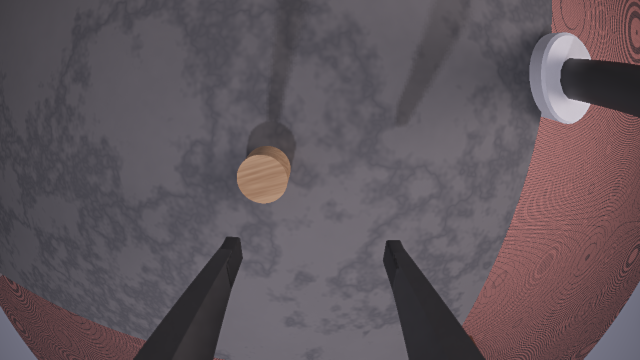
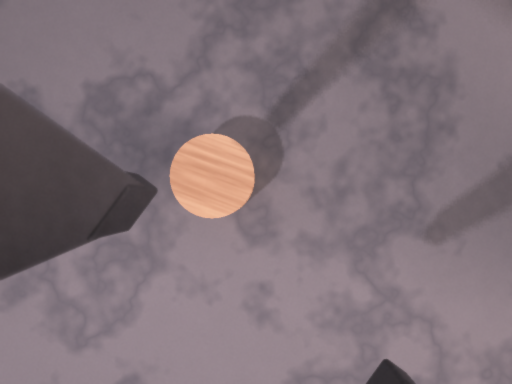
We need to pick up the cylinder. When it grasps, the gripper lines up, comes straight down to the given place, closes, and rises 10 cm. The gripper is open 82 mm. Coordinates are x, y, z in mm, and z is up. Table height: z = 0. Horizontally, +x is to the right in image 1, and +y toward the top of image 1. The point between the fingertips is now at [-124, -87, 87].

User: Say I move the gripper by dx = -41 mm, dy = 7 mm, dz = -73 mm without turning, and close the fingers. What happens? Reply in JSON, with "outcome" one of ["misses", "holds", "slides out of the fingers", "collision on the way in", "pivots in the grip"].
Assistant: {"outcome": "holds"}

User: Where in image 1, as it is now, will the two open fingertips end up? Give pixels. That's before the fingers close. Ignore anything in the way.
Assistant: [214, 187] and [314, 190]

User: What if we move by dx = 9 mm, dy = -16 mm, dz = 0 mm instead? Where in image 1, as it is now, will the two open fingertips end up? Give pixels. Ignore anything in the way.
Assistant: [259, 270] and [395, 271]

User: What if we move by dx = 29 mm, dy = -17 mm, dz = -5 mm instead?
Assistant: [293, 267] and [421, 265]

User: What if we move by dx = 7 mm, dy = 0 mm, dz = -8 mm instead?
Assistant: [255, 241] and [392, 243]
